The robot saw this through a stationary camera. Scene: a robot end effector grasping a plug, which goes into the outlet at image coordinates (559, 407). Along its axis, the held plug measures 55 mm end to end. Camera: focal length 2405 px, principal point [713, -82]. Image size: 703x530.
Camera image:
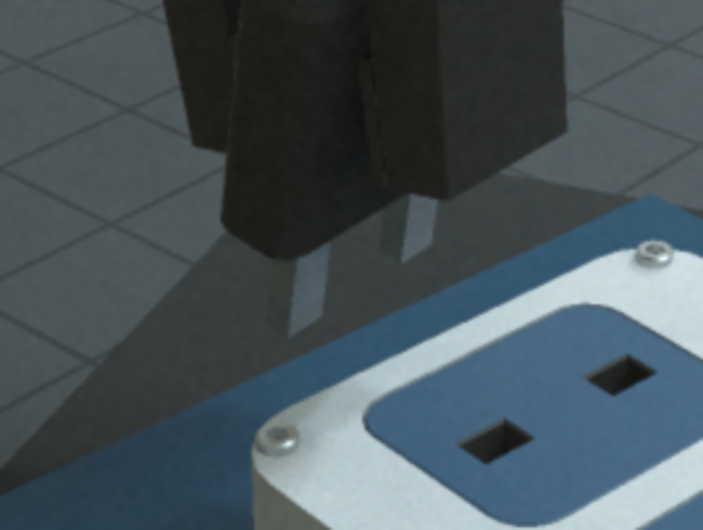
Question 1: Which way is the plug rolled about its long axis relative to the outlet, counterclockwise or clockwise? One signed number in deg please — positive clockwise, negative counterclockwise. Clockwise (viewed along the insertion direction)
-10
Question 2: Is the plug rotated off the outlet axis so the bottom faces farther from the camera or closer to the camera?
farther
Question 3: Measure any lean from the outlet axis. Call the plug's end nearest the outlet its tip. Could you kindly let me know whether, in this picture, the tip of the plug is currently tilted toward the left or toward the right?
The tip is tilted toward the left.
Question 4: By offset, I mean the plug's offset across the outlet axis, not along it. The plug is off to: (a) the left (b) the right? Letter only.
a
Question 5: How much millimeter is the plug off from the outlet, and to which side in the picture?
27.4 mm to the left
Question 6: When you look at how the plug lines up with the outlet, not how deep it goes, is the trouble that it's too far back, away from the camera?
Yes
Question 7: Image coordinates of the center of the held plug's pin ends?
[350, 285]
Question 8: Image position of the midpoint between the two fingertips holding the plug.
[378, 138]
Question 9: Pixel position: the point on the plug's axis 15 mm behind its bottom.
[362, 196]
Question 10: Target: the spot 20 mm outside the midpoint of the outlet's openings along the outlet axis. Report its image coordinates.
[562, 274]
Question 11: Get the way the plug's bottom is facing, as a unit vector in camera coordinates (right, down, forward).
[-0.18, 0.85, 0.49]
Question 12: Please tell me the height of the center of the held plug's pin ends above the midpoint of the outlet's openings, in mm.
8.2
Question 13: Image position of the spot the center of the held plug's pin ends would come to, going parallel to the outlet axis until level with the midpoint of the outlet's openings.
[351, 337]
